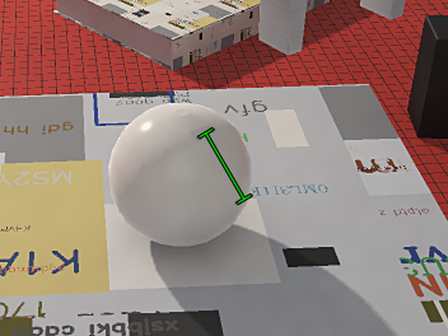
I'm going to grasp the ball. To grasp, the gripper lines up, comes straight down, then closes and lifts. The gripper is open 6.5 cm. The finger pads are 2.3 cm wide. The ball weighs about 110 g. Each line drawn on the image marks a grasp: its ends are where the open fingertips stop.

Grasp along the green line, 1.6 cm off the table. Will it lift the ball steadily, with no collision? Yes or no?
No
